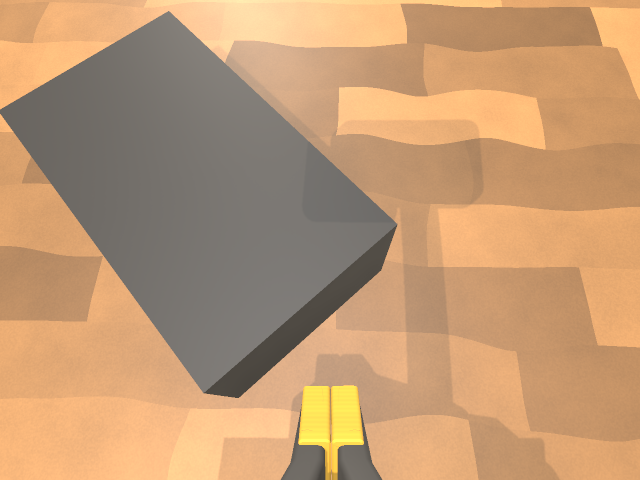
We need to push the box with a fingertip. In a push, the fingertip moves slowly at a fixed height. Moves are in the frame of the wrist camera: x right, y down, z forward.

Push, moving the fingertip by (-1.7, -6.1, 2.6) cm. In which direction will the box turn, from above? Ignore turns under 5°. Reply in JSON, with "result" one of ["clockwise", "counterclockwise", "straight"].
{"result": "counterclockwise"}
